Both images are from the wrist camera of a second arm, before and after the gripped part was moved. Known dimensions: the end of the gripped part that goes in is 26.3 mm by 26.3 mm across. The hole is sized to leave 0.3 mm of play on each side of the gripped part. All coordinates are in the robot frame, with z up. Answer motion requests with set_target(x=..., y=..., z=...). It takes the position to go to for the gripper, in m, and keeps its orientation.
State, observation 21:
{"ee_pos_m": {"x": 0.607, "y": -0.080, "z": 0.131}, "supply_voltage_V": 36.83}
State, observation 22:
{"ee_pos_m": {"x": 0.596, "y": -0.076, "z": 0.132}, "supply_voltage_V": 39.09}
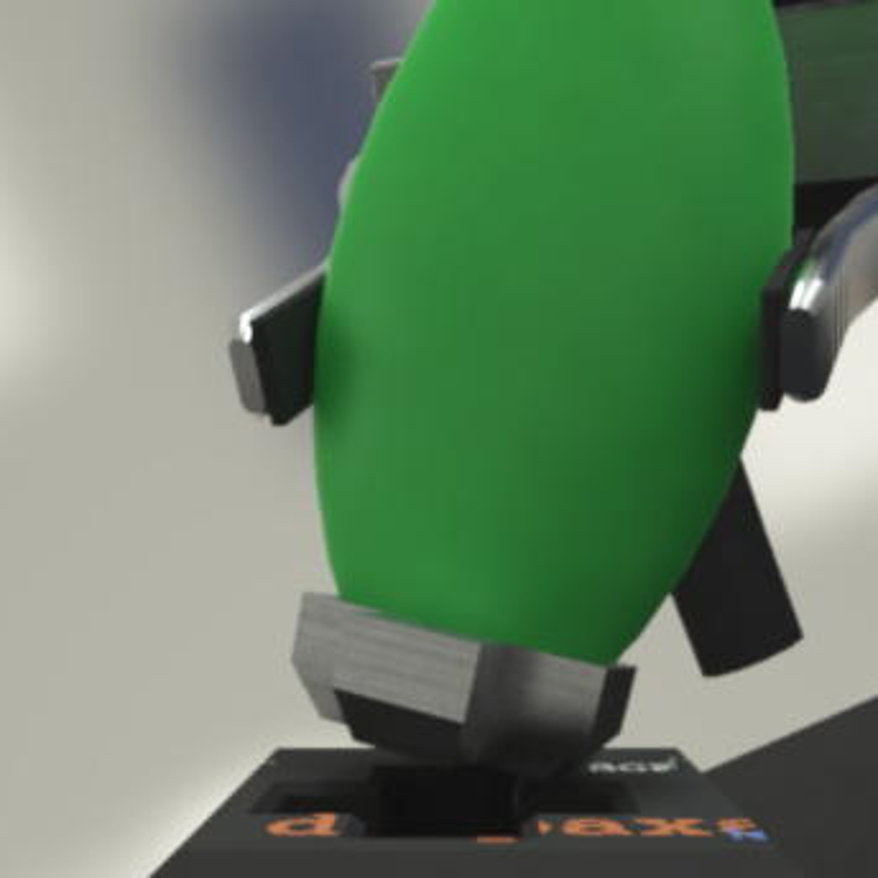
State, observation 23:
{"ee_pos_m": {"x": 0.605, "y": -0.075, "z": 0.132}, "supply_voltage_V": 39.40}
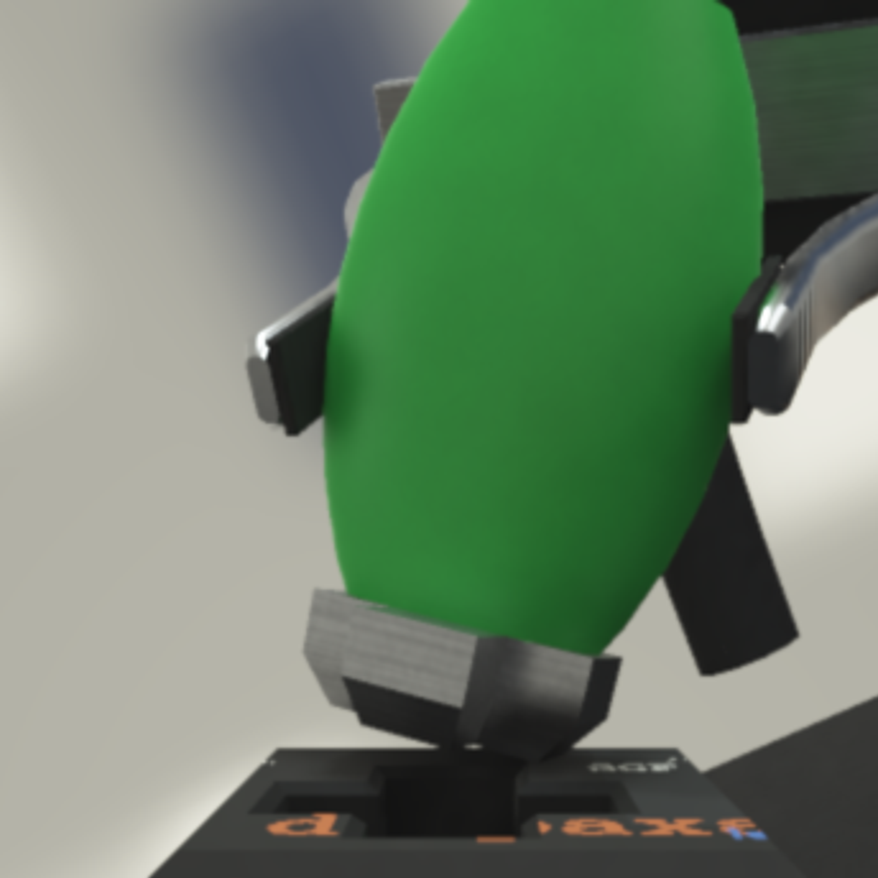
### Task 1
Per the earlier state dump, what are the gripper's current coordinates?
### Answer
{"x": 0.605, "y": -0.075, "z": 0.132}
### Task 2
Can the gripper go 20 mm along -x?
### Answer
set_target(x=0.585, y=-0.075, z=0.132)
